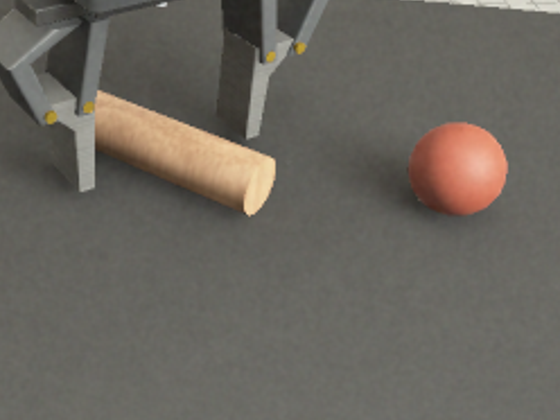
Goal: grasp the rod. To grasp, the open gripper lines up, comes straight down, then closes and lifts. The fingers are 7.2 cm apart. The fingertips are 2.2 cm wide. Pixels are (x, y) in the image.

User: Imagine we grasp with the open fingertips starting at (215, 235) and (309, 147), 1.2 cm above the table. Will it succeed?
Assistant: Yes.
